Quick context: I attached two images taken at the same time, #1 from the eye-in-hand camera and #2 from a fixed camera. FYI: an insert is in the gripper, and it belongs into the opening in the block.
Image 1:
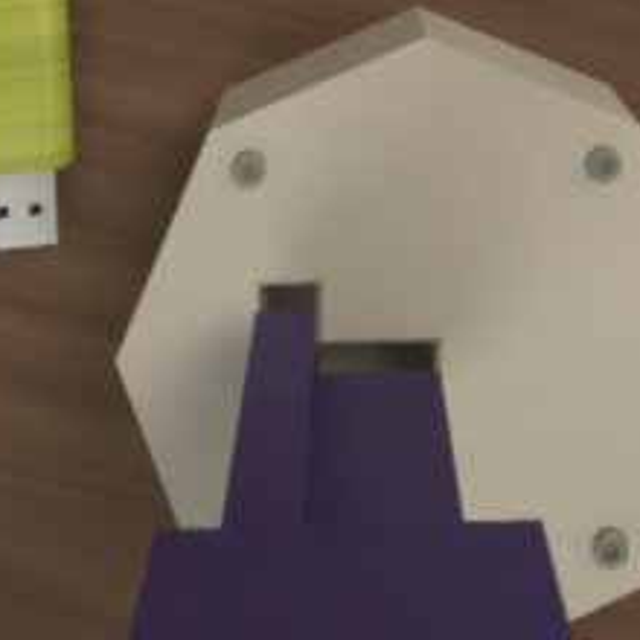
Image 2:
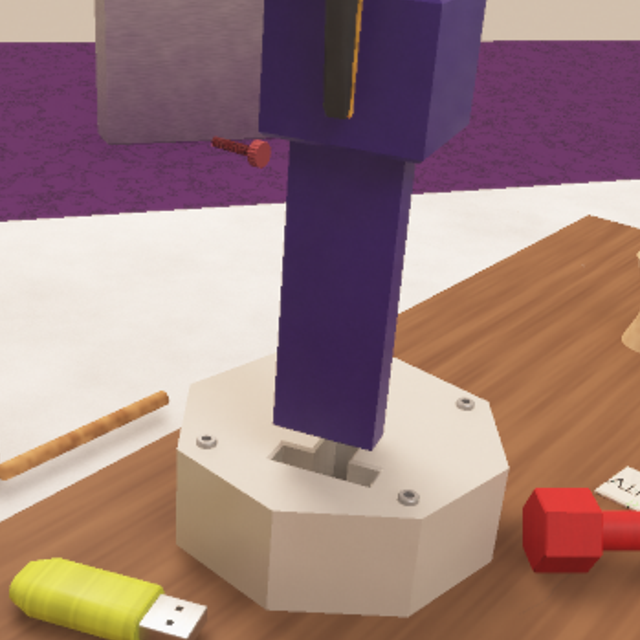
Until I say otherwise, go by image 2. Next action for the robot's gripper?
It's lined up and straight, so guide it straight in.
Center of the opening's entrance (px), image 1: [347, 379]
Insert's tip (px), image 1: [348, 405]
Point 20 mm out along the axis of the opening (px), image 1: [347, 439]
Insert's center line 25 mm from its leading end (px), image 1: [348, 489]
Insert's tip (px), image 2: [340, 416]
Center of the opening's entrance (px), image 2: [337, 447]
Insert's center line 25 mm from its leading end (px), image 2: [349, 325]
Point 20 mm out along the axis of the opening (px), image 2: [344, 377]
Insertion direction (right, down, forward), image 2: [-0.07, 0.87, 0.48]
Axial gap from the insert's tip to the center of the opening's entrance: 9.0 mm
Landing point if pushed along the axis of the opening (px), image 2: [337, 447]
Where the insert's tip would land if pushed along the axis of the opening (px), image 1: [348, 378]
